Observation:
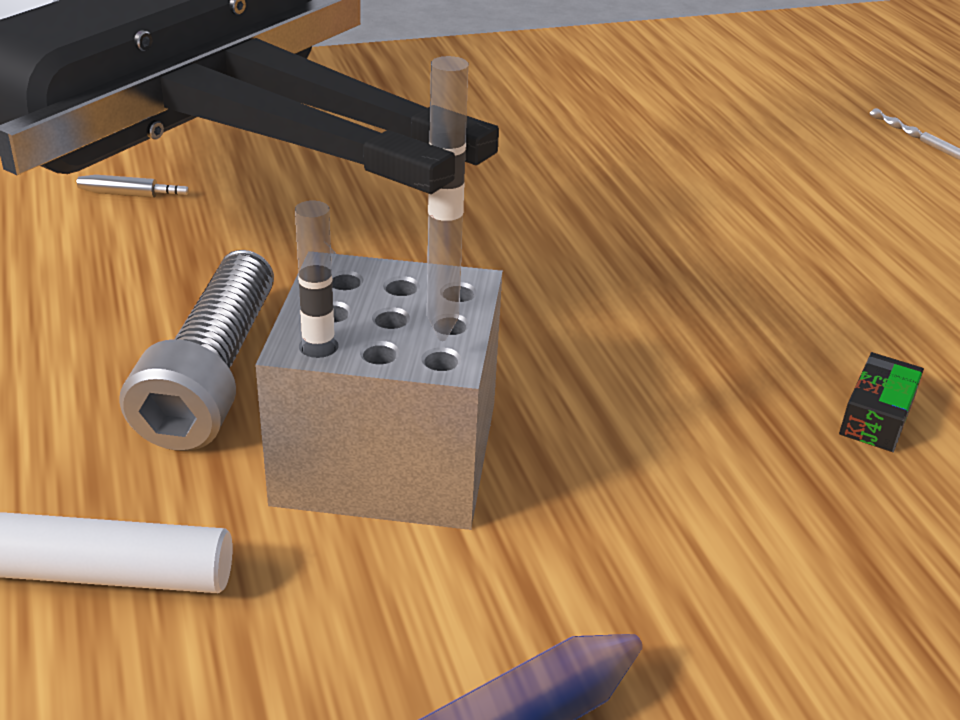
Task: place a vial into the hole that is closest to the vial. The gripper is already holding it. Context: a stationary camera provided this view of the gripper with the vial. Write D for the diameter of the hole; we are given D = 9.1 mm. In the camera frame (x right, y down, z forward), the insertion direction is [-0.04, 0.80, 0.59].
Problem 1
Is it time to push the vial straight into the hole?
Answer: Yes. It's lined up and straight, so slide it straight in.
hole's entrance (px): (441, 359)
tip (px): (442, 338)
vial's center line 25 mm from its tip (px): (444, 258)
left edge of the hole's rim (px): (424, 358)
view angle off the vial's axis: 54.6 degrees
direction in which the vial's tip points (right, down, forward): [-0.04, 0.80, 0.59]

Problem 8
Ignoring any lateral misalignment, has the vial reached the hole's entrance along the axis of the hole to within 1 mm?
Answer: no
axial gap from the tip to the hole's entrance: 7 mm
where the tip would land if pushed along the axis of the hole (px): (441, 359)
